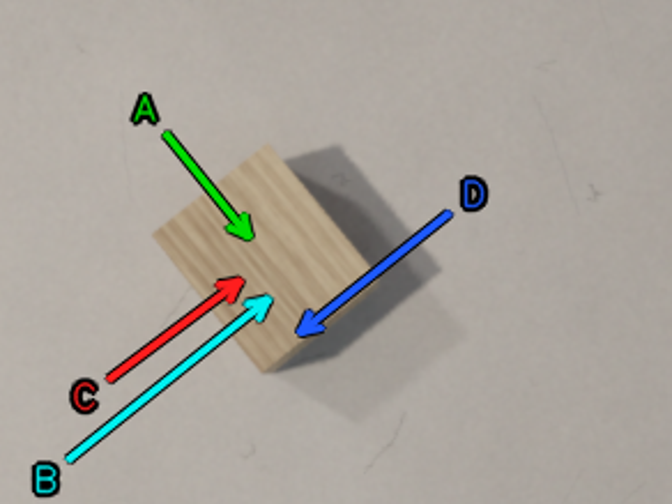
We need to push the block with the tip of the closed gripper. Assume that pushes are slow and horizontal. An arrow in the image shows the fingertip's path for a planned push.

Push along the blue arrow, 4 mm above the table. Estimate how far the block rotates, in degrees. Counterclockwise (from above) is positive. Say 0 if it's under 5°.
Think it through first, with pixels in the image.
The push goes from [448, 213] to [301, 332].
In the image, it goes mostly left.
The center of mass is at [269, 261].
The push's line passes below the center of mass.
Pushing left, below the center of mass, turns it clockwise.
Answer: -47
